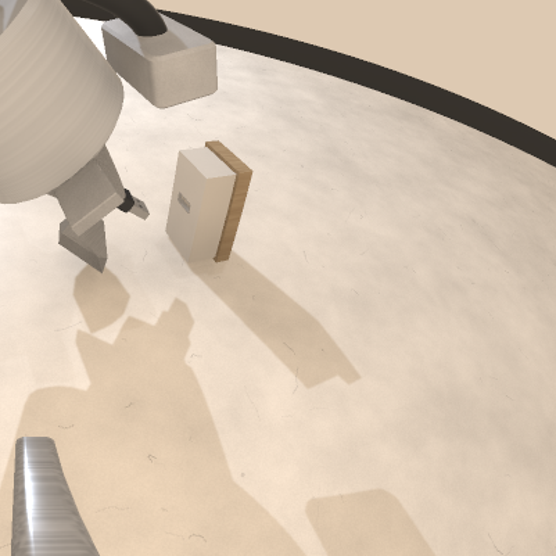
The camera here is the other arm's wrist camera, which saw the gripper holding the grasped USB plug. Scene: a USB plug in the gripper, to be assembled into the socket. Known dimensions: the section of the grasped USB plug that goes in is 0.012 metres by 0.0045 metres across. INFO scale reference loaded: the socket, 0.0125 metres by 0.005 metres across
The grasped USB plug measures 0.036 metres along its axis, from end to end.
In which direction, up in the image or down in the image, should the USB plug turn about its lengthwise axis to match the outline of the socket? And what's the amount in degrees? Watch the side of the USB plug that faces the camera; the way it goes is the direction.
Can't tell exactly from this view: probably between 15° up and 15° down. I'd look again from closer, or from another side.

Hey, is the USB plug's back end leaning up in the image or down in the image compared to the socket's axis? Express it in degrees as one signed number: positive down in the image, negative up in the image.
-31

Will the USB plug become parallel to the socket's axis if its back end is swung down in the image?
Yes

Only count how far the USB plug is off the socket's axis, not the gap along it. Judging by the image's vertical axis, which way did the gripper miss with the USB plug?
Down

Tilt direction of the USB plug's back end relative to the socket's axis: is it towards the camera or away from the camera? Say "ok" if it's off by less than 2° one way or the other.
Towards

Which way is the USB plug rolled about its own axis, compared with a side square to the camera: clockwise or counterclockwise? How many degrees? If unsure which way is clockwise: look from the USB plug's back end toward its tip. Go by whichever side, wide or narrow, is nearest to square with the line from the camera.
Hard to tell from this view: somewhere between 47° clockwise and 17° clockwise. I'd look again from closer, or from another side.

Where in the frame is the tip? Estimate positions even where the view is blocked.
(144, 211)

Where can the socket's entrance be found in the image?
(183, 202)

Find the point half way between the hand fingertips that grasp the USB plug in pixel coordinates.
(105, 194)

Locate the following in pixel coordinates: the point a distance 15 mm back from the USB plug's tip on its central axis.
(123, 199)

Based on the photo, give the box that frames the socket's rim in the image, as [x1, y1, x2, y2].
[178, 192, 189, 212]

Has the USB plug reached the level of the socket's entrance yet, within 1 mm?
No

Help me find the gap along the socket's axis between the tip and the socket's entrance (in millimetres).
24 mm

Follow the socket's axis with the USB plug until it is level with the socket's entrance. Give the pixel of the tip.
(183, 204)

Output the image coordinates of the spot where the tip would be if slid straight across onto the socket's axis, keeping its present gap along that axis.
(145, 208)

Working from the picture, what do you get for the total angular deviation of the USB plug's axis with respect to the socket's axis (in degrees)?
35°
